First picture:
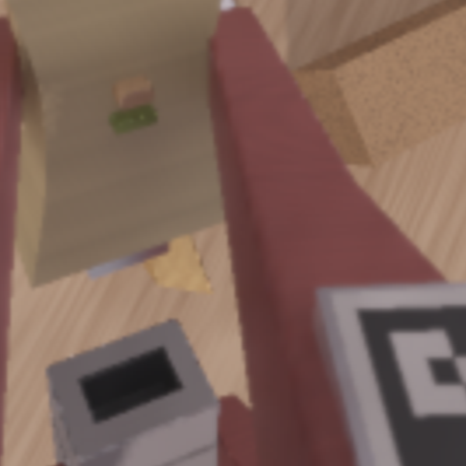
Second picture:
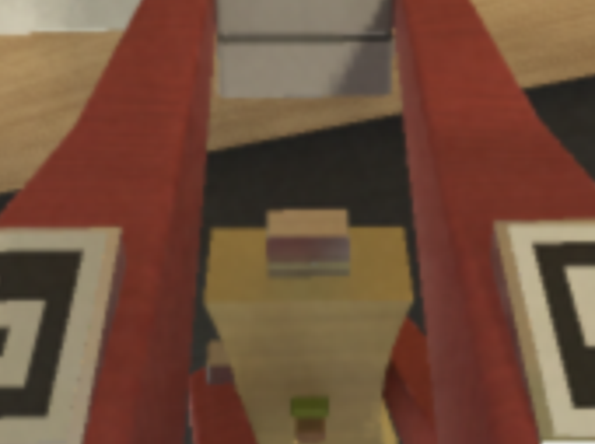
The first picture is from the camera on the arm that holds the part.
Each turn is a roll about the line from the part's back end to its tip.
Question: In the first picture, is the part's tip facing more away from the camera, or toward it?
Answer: away

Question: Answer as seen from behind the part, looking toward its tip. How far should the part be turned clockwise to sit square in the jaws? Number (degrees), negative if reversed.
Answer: 20

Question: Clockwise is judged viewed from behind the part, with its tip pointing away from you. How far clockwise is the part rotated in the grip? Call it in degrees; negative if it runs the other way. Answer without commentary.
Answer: -20

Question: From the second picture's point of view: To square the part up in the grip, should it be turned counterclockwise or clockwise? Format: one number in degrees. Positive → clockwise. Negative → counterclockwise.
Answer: -20

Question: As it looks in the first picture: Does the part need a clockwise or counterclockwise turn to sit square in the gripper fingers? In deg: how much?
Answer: 20° clockwise
